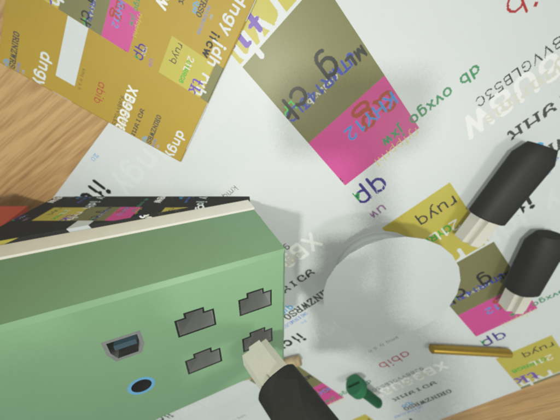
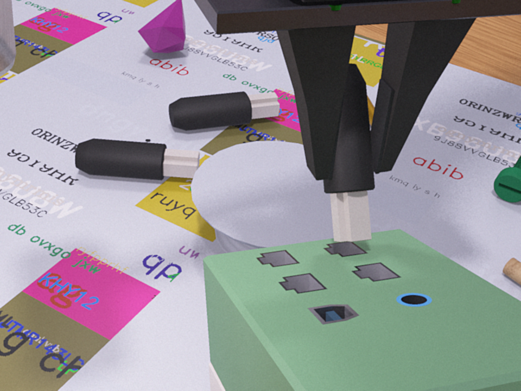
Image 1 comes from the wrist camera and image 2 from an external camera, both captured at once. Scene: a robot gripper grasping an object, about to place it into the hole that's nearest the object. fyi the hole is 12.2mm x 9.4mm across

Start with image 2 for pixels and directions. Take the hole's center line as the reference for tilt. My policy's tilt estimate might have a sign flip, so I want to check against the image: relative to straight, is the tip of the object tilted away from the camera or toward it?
The tip is tilted toward the camera.
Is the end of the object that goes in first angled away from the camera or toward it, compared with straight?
toward
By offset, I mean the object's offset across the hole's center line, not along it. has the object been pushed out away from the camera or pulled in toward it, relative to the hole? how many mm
pulled in toward the camera, 2.0 mm
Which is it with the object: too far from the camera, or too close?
Too close to the camera, 2.0 mm.
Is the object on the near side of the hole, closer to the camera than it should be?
Yes
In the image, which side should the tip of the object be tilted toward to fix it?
Left
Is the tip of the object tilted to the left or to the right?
The tip is tilted to the right.
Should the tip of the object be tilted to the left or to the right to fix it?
The tip should be tilted to the left.
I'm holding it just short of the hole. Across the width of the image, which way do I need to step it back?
To the left.
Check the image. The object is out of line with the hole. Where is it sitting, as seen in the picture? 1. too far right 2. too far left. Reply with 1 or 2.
1
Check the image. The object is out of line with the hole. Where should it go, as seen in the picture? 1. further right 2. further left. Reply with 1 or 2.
2
